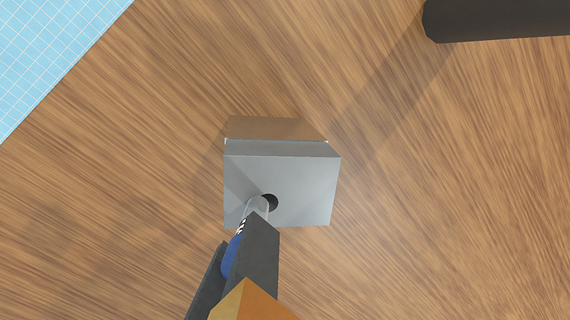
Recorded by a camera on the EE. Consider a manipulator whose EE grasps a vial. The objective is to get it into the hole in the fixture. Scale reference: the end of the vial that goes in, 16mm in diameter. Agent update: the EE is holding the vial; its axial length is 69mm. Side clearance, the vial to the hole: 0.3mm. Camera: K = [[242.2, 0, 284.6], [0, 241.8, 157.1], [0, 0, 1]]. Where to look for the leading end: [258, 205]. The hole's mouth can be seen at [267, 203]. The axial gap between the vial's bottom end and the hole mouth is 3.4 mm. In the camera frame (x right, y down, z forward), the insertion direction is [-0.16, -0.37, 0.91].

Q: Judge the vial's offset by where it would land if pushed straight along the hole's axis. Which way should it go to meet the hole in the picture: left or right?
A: Right
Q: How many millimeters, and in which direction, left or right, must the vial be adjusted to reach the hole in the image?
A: 7 mm, right
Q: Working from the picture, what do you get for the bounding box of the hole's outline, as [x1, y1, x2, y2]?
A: [256, 193, 278, 212]
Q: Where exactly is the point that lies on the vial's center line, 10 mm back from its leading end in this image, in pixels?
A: [256, 211]
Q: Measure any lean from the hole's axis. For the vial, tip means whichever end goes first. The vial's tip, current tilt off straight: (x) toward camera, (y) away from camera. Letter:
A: y
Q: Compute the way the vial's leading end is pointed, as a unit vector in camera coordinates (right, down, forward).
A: [0.00, -0.22, 0.98]
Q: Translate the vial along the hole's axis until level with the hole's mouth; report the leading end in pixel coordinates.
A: [257, 202]
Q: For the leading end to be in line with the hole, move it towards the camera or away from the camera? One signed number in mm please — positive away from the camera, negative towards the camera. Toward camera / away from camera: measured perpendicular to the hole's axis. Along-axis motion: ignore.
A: 2
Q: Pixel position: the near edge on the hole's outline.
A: [266, 193]
